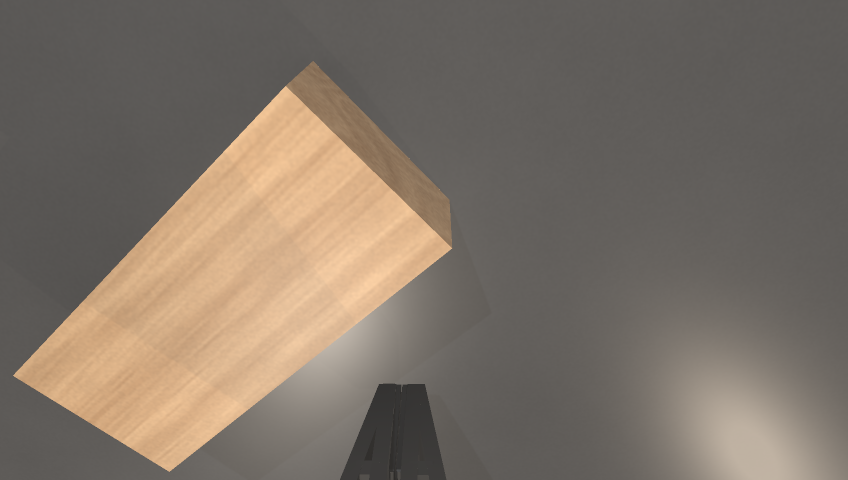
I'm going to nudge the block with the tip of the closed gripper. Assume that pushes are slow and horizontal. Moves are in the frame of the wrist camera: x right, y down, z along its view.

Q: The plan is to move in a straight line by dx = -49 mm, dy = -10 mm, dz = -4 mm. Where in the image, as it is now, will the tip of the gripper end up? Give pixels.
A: (179, 372)

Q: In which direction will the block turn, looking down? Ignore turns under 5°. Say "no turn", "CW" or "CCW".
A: CW
